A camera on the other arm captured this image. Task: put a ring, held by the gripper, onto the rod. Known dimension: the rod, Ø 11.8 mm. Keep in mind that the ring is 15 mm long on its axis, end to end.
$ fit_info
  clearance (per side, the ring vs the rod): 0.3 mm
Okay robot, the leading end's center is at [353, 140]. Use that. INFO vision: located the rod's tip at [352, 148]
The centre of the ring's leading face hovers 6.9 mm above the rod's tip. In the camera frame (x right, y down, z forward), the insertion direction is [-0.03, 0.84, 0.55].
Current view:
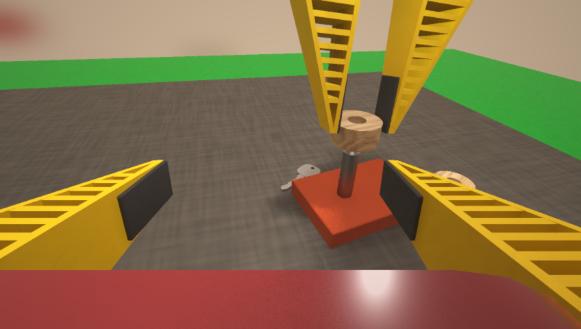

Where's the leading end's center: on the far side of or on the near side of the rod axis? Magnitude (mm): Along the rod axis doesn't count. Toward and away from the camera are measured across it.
0 mm
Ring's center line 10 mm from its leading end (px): [355, 126]
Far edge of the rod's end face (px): [352, 146]
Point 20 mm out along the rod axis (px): [356, 122]
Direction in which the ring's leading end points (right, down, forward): [-0.03, 0.83, 0.55]
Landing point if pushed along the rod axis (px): [351, 148]
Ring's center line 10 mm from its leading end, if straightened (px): [355, 126]
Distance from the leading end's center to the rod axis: 0 mm
